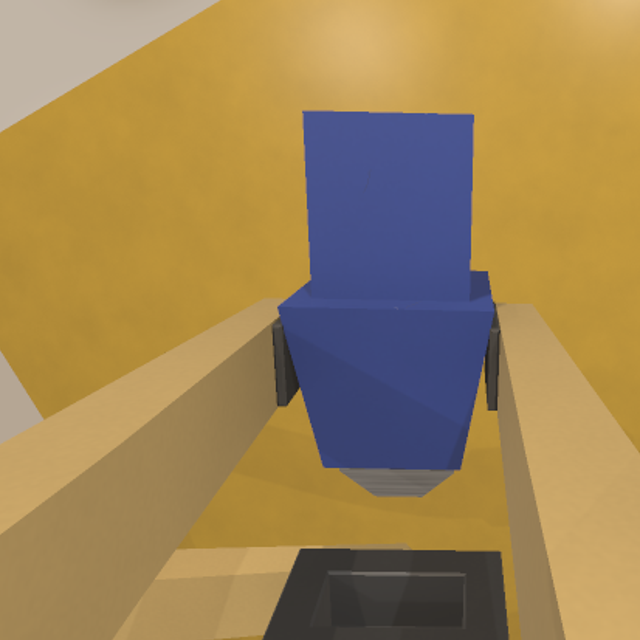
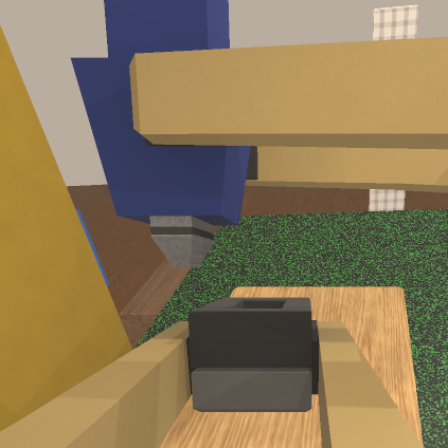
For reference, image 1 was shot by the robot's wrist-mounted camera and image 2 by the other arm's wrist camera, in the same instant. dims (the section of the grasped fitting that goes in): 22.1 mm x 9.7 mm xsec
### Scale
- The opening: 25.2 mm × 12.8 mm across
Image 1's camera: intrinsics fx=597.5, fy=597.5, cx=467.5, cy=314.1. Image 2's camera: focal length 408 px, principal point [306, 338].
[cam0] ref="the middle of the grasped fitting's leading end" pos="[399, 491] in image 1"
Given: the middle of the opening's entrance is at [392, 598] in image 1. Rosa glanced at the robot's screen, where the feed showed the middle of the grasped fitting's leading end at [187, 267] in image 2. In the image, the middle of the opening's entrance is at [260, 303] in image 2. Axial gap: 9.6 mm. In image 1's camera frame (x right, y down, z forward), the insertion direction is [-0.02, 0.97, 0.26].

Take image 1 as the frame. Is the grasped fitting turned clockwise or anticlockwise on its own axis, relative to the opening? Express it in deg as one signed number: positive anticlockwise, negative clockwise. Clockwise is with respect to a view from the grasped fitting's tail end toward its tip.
0

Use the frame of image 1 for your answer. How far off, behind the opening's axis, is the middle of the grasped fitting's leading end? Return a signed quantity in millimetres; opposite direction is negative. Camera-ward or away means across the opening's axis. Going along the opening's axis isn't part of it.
19

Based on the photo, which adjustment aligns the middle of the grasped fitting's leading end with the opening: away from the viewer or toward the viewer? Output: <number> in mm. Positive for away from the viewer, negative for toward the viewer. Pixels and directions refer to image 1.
-19
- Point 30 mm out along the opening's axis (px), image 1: [390, 443]
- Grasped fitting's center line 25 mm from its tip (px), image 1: [398, 375]
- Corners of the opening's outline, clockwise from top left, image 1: [329, 572], [463, 574], [463, 626], [312, 624]
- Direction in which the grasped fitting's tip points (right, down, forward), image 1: [-0.02, 0.97, 0.26]
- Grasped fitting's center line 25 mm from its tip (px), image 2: [182, 167]
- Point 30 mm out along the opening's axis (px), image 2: [257, 187]
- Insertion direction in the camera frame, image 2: [0.00, 0.98, 0.18]
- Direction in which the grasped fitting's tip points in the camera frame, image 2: [0.00, 0.98, 0.18]
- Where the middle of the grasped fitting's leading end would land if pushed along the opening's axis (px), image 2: [188, 303]
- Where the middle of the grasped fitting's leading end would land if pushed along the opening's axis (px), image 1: [400, 532]

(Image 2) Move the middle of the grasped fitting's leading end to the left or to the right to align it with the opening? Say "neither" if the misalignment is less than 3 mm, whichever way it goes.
Right
